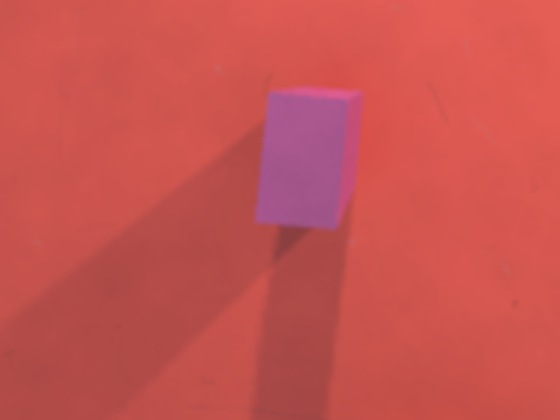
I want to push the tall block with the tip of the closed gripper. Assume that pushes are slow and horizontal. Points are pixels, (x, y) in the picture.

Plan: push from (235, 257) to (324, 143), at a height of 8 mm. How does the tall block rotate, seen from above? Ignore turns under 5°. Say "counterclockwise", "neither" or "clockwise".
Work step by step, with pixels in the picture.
In the picture, it goes mostly up.
The center of mass is at (318, 146). Projected to the push's height, it's at (328, 137).
The push's line passes through the center of mass.
Pushing up, through the center of mass, slides it with almost no turn.
Answer: neither
